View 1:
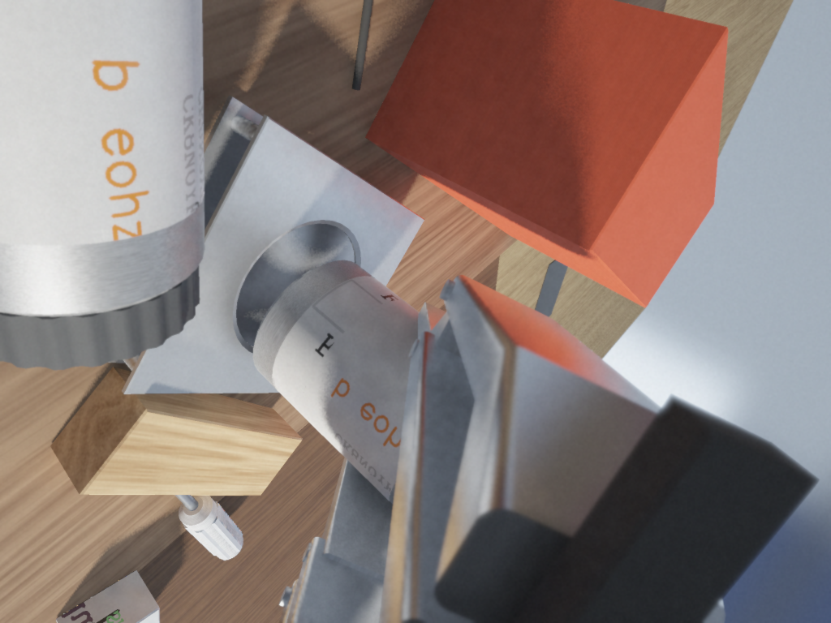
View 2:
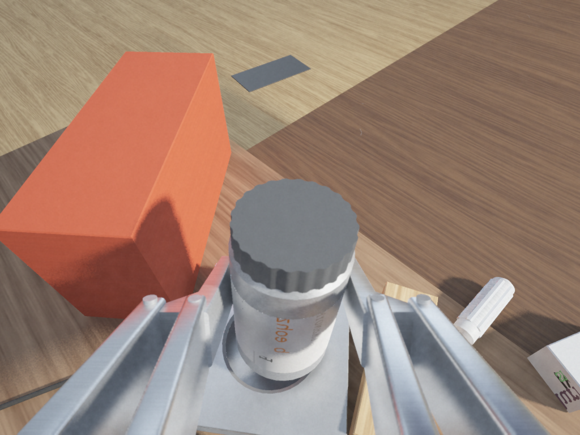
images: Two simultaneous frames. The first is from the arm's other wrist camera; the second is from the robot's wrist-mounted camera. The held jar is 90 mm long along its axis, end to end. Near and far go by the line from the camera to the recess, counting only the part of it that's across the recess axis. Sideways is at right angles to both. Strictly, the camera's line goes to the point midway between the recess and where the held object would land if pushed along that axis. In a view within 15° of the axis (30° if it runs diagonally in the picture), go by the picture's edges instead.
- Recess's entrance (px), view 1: (303, 291)
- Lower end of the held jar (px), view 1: (309, 317)
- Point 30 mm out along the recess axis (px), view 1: (361, 337)
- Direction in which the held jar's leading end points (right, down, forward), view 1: [-0.73, -0.57, 0.37]
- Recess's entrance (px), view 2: (271, 340)
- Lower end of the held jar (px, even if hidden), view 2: (281, 334)
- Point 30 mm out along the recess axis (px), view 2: (267, 318)
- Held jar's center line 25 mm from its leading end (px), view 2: (284, 311)
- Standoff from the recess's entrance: 6.9 mm
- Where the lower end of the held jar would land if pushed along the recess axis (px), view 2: (282, 339)
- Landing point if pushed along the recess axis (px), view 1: (297, 307)

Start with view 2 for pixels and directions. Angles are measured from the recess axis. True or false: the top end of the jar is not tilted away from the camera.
False

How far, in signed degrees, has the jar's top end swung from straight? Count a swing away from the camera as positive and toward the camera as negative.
+5°

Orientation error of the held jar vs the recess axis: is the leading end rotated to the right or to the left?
Left

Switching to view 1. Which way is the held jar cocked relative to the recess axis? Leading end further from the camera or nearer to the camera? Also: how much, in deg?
7° nearer

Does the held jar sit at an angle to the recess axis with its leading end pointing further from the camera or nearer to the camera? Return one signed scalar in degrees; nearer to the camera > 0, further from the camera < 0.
7
